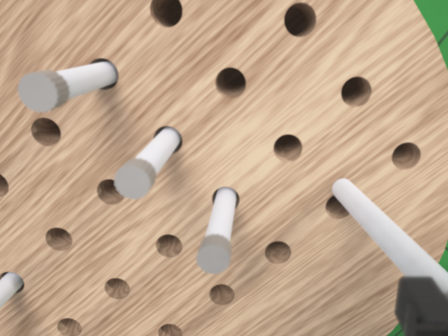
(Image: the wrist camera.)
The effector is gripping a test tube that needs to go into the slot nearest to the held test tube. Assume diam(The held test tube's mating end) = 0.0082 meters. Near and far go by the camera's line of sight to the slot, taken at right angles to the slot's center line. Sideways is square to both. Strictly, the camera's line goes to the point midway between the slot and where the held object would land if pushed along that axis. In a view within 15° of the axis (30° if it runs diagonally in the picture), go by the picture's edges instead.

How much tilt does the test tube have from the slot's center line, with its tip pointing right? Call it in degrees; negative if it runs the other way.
-8.4
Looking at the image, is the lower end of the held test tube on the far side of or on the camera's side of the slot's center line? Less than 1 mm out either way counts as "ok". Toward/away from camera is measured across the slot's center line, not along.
camera's side
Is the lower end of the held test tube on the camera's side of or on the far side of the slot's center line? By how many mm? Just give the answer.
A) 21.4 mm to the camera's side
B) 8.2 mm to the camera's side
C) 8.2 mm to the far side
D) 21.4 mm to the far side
B
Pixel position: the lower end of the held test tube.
(341, 187)
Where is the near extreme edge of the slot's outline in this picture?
(333, 195)
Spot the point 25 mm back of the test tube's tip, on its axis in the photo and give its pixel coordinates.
(366, 213)
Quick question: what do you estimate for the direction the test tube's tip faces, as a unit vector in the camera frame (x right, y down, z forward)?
[-0.16, -0.33, 0.93]
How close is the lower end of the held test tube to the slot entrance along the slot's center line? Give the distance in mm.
2.0 mm
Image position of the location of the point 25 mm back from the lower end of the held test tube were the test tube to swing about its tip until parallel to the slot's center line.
(355, 214)
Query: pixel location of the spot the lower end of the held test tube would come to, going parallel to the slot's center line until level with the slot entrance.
(340, 185)
